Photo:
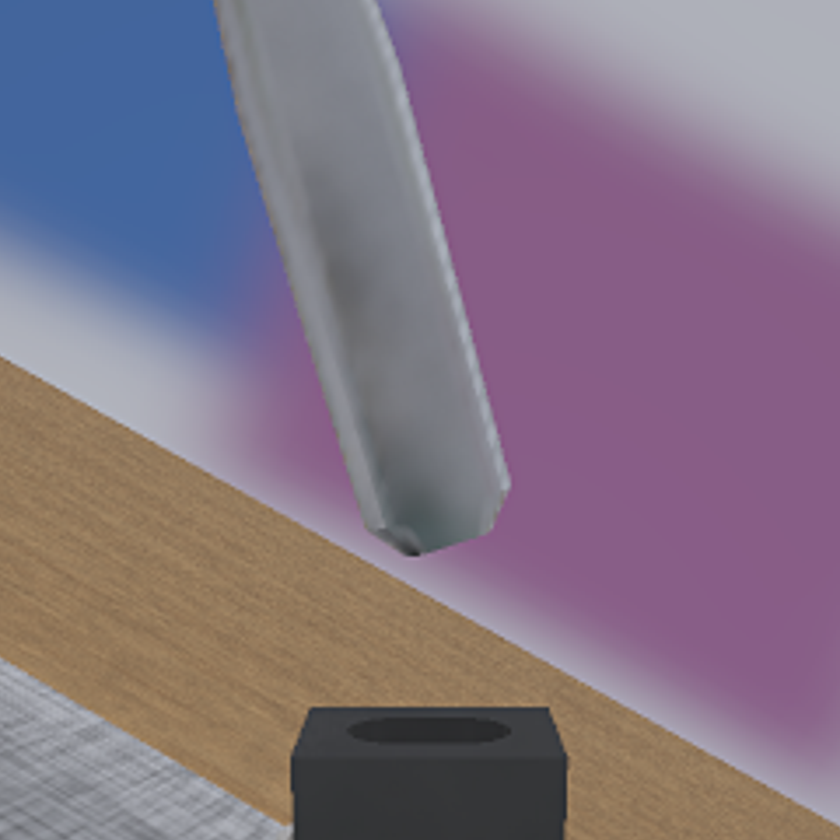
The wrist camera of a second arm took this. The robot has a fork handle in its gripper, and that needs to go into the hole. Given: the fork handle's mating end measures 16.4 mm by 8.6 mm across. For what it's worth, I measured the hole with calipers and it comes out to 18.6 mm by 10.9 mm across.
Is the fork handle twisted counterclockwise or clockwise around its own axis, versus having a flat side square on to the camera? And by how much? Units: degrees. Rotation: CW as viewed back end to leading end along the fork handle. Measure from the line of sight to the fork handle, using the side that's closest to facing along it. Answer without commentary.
9 degrees counterclockwise
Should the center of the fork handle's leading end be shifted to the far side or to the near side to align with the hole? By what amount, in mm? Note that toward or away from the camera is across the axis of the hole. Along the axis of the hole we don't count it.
0.4 mm to the far side
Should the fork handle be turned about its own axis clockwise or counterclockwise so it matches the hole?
clockwise
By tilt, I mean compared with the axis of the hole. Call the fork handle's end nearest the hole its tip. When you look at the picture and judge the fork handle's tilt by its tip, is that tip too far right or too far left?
The tip is too far right.
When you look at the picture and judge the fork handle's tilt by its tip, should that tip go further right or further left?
The tip should go further left.
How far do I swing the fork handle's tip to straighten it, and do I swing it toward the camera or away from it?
2°, toward the camera
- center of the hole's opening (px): [429, 730]
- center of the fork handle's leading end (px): [448, 542]
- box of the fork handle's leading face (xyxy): [405, 528, 491, 557]
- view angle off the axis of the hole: 75 degrees
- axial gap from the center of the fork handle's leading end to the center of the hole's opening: 21.1 mm
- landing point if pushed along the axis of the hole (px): [447, 731]
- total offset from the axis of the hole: 2.1 mm
